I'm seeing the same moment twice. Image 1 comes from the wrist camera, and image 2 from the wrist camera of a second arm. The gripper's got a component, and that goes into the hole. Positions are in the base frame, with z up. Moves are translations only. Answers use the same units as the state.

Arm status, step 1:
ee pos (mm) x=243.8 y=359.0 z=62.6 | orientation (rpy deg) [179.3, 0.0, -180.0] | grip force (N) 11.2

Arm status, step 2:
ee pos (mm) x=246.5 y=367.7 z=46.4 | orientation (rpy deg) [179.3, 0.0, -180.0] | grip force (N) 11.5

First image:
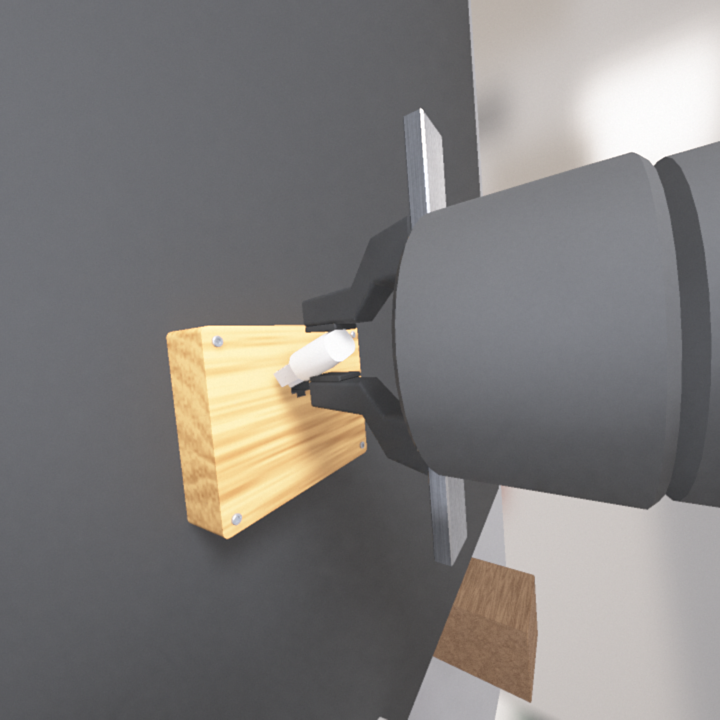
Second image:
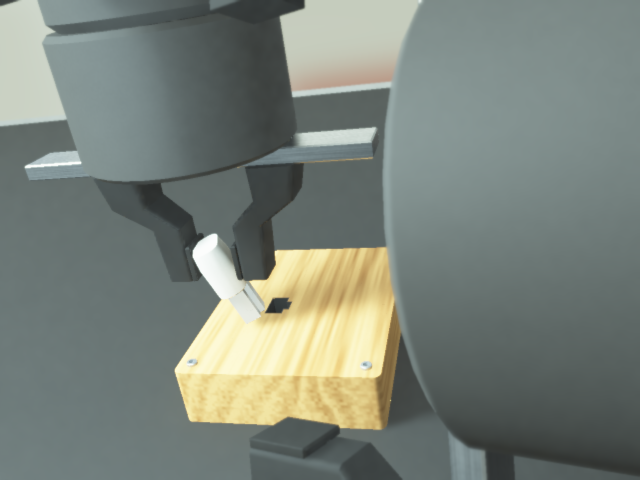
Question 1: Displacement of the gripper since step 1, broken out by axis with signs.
x=2.7 y=8.7 z=-16.2
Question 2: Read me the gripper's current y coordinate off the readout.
367.7
